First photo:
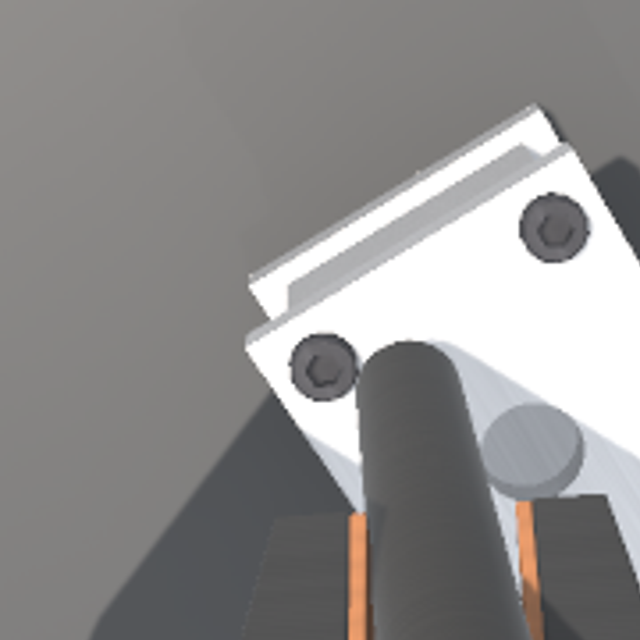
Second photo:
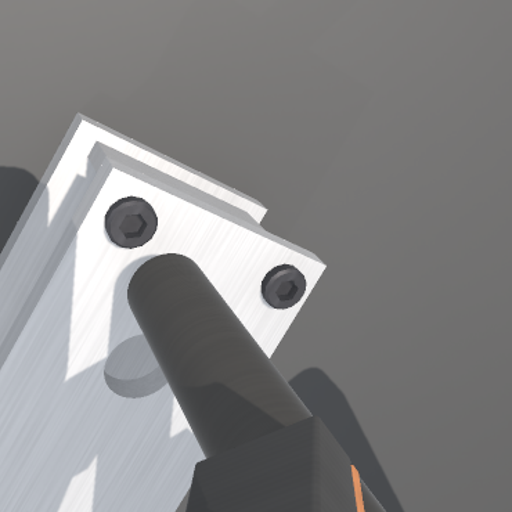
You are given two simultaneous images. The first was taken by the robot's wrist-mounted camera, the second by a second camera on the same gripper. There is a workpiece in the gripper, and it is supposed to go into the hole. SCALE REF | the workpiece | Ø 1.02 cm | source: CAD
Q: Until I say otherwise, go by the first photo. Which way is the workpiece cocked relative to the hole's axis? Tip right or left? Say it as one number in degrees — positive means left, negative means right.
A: -1
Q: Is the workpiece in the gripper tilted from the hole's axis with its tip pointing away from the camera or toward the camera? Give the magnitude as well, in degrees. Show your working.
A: If it were straight, the workpiece would be seen about 19° from end-on
It's seen about 17° from end-on
Its tail end leans 19 - 17 = 2° toward the camera, so its tip points away from the camera
=> Away, 2°
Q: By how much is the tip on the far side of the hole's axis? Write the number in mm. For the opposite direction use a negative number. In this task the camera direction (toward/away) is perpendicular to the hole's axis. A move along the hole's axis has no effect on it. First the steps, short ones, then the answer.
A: The first photo: tip at [408, 391], hole at [532, 453]
The second photo: tip at [166, 289], hole at [141, 366]
Let g be the gap along the axis, d the offset away from the first photo's camera, and s the offset to the right in the first photo
s ≈ -10.0 mm
In the first photo it looks -9.8 mm out along the axis: 0.37 g + 0.93 d + 0.07 s = -9.8
In the second photo it looks -7.6 mm out along the axis: 0.6 g + 0.36 d + 0.71 s = -7.6
Solving: g = 6.6 mm, d = -12.4 mm
=> -12.4
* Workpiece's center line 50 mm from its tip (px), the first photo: [445, 601]
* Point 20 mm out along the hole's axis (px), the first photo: [561, 528]
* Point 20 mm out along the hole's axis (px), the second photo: [180, 459]
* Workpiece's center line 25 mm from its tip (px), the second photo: [236, 401]
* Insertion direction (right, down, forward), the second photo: [-0.38, -0.35, 0.86]
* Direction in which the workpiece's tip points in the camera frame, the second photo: [-0.39, -0.33, 0.86]
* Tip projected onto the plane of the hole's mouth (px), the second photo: [153, 266]
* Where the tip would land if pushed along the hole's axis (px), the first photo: [404, 370]
